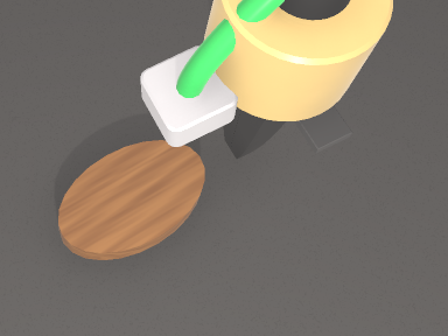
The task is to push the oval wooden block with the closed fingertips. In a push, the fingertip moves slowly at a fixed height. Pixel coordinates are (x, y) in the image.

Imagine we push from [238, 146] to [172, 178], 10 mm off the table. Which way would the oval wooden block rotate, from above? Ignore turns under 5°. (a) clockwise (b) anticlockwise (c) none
c
